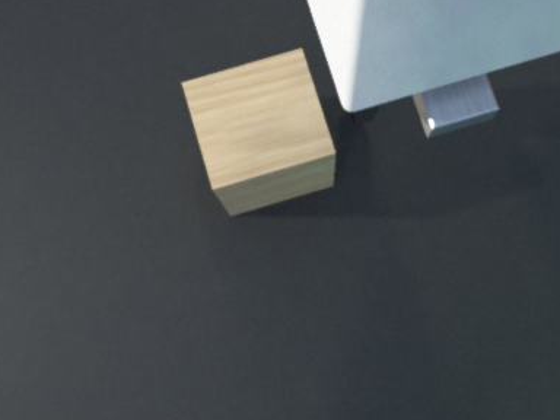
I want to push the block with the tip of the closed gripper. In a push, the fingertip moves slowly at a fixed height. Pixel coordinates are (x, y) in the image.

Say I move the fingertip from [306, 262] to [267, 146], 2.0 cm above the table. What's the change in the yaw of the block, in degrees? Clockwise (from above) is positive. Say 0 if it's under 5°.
0
